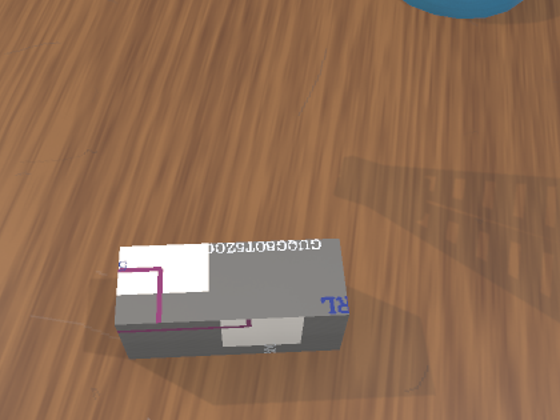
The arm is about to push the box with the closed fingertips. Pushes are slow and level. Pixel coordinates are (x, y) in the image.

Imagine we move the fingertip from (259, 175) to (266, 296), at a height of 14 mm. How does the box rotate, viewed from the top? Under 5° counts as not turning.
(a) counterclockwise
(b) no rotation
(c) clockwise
c
